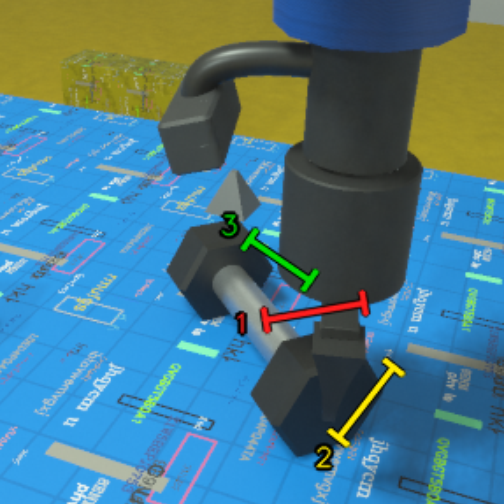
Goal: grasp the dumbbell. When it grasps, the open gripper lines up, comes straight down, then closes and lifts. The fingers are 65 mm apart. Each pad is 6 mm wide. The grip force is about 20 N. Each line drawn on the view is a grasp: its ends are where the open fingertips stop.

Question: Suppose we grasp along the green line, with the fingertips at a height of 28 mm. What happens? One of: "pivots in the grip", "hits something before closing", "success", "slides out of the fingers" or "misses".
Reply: misses
